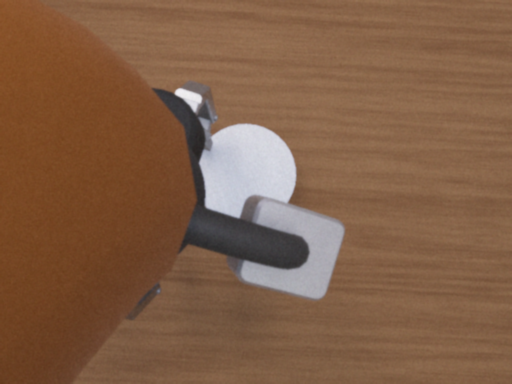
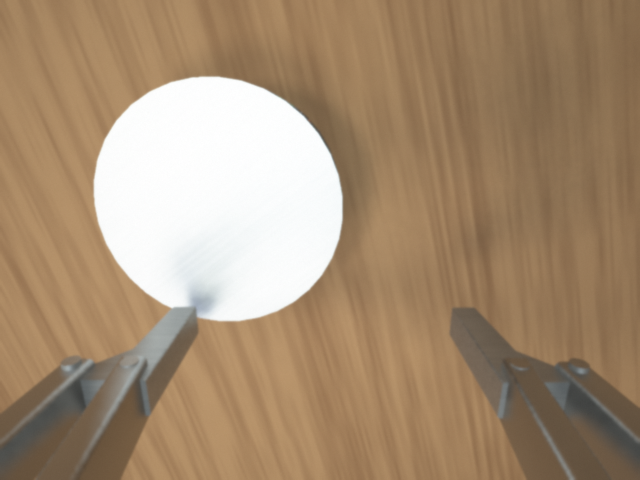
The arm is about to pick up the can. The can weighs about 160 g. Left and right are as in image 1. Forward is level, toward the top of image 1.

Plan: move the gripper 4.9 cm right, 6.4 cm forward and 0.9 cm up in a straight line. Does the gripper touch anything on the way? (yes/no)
no
